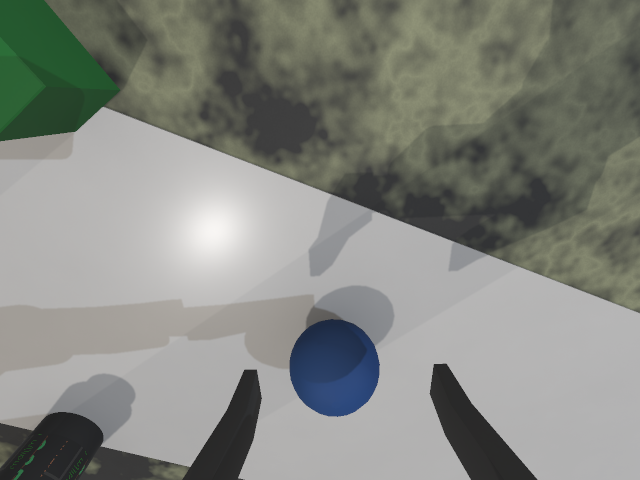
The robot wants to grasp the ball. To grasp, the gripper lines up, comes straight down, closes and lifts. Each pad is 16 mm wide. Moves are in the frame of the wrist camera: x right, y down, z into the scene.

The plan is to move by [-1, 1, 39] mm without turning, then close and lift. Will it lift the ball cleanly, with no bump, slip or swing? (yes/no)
yes
